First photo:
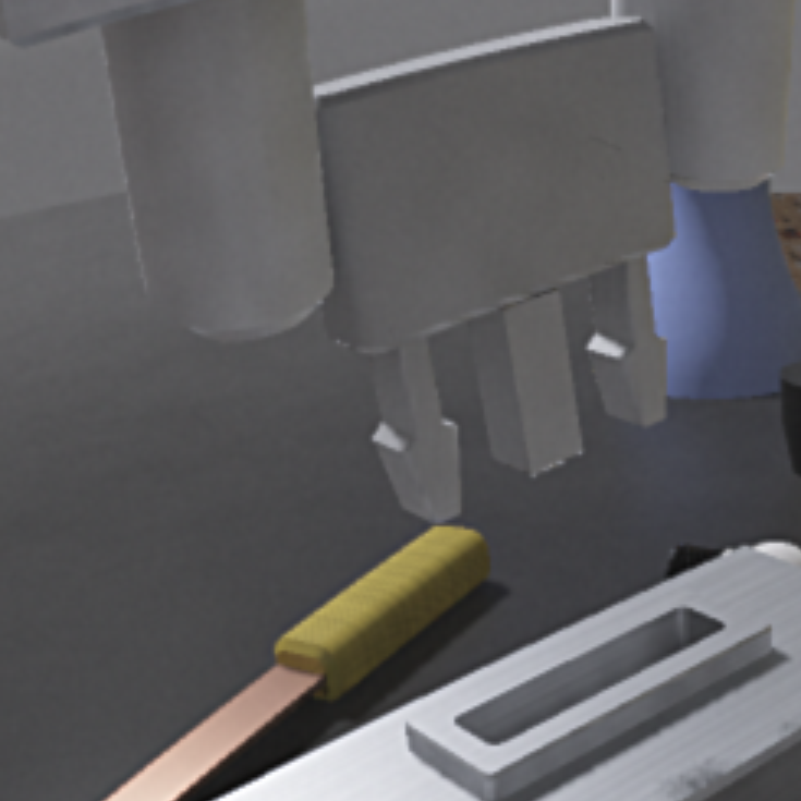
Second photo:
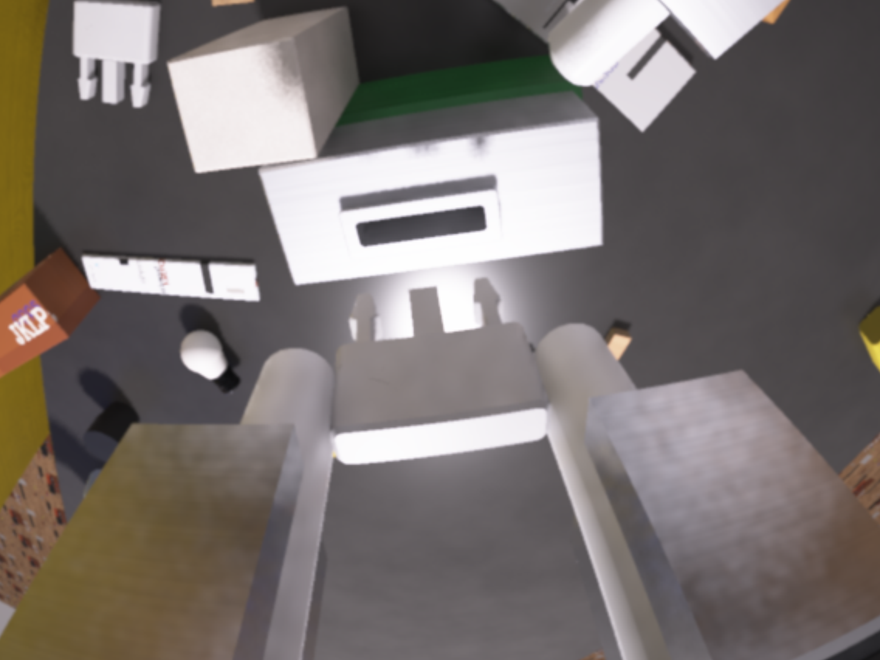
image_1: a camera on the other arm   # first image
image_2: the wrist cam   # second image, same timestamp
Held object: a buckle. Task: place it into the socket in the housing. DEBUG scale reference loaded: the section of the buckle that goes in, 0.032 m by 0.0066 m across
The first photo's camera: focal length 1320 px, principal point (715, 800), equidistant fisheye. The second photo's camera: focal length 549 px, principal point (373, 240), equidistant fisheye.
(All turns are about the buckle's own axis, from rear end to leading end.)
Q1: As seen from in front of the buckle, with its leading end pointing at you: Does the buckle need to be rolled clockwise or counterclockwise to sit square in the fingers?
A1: counterclockwise
